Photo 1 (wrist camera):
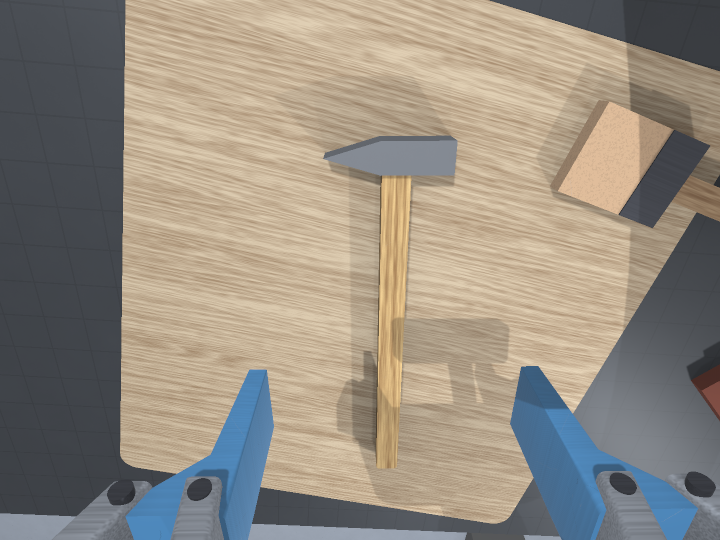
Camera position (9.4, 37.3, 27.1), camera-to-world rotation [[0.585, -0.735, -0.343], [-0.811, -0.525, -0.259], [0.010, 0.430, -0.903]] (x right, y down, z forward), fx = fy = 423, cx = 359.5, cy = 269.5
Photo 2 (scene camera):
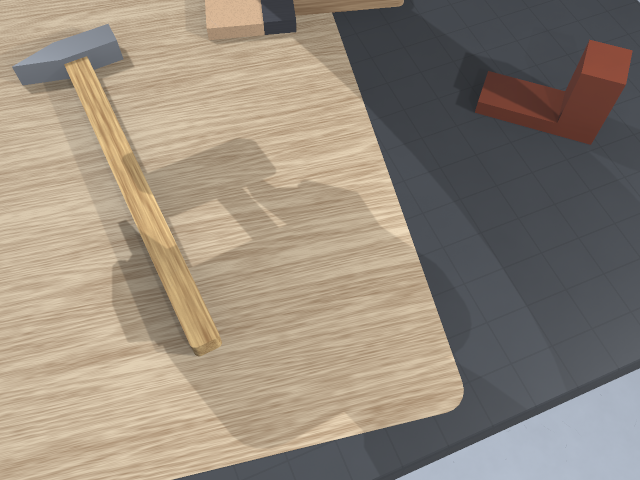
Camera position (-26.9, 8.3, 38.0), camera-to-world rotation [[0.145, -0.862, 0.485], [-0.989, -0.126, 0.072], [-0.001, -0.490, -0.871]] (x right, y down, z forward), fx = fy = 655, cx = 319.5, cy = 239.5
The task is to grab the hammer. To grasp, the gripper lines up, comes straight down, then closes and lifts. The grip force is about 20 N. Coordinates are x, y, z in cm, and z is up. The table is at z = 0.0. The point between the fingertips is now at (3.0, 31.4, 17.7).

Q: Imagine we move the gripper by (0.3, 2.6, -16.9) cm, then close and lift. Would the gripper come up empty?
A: Yes

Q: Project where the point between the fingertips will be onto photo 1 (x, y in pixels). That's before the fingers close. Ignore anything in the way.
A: (341, 187)

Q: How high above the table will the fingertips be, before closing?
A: 0.7 cm

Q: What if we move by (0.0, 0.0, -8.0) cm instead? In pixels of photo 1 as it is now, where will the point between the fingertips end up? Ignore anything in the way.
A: (379, 275)

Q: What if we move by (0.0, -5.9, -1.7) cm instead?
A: (517, 437)

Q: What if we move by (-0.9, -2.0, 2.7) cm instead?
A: (441, 531)

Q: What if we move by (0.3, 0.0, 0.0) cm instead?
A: (400, 390)

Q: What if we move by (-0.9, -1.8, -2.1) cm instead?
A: (414, 396)

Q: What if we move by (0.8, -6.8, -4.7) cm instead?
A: (521, 379)

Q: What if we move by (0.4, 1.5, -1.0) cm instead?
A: (357, 344)

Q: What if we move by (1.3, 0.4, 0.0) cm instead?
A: (409, 361)
